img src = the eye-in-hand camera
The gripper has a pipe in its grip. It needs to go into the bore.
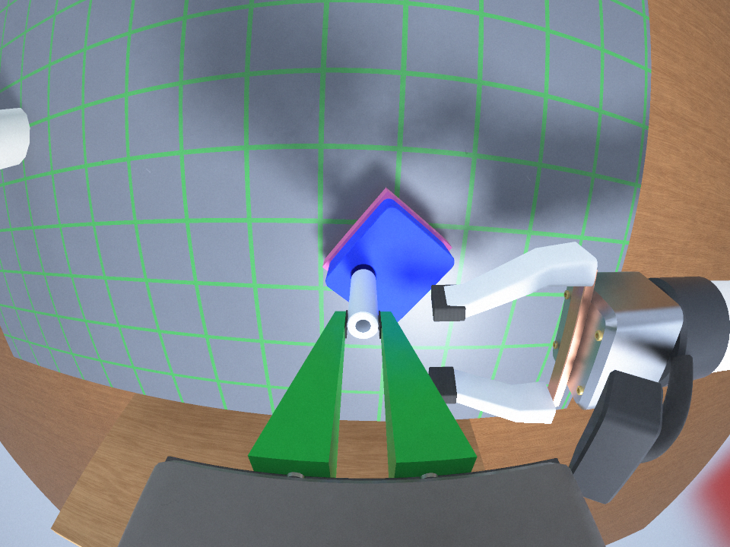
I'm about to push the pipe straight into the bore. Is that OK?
Yes. It's lined up and straight, so slide it straight in.

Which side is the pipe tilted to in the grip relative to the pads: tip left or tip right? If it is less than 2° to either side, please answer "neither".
neither
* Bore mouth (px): [363, 276]
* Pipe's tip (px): [363, 280]
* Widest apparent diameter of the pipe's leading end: 25 px
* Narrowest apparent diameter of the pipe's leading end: 22 px
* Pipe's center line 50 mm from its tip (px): [363, 321]
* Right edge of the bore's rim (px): [375, 276]
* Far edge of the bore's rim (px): [363, 287]
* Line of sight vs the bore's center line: 23.7°
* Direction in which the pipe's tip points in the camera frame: [0.00, -0.40, 0.92]
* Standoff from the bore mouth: 7 mm
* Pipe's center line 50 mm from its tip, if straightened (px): [363, 321]
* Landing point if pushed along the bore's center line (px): [363, 276]
